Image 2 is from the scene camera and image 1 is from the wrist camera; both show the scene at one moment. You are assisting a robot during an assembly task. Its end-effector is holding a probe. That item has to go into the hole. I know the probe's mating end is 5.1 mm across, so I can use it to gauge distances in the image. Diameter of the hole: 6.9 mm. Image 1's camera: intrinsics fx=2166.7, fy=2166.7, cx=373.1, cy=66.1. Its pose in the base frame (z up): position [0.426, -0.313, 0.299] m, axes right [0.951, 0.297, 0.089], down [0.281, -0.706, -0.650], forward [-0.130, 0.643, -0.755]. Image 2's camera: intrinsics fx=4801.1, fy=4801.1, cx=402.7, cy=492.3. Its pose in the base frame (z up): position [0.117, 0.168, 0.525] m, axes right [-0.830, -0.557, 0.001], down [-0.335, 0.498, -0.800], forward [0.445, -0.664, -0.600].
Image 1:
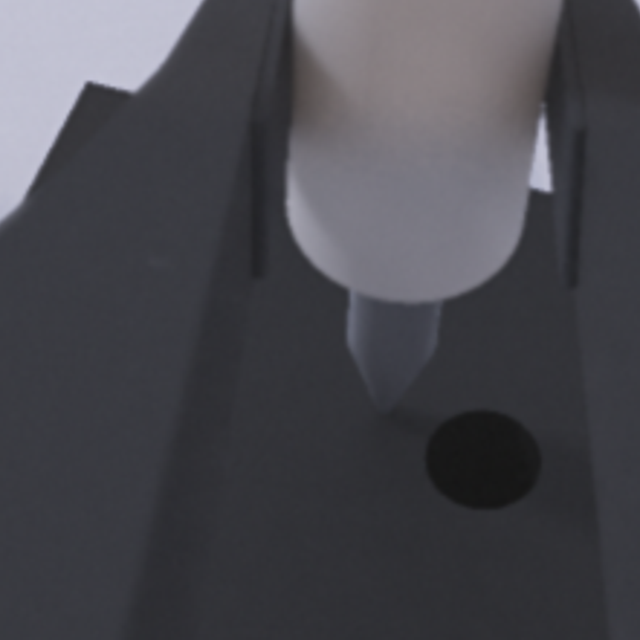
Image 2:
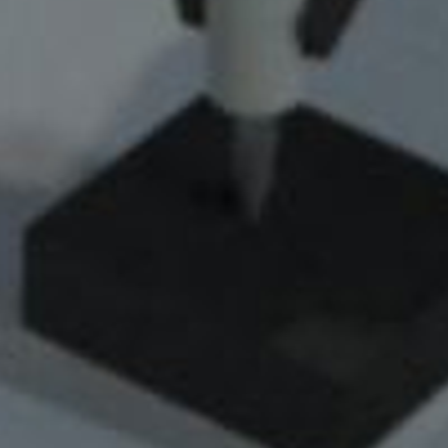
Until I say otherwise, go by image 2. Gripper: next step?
Tilt the probe's rear end 2° to the right and 2° nearer to the camera, pivoting on its tip. Move the probe 4.6 mm to the left and 4.9 mm further from the camera. Then slide it straight in.
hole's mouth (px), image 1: (483, 459)
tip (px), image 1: (384, 408)
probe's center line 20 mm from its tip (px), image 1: (405, 207)
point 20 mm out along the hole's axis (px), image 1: (498, 253)
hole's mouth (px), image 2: (217, 197)
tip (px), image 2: (252, 221)
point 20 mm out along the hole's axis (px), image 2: (225, 68)
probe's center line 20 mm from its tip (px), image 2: (255, 88)
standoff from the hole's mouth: 0.2 mm
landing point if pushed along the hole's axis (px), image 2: (252, 222)
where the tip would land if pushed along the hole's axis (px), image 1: (384, 410)
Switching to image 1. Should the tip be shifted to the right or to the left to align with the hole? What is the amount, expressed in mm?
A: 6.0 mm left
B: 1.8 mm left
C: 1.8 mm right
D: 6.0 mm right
D
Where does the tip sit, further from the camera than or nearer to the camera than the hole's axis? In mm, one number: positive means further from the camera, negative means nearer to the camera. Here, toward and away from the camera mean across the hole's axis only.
3.1
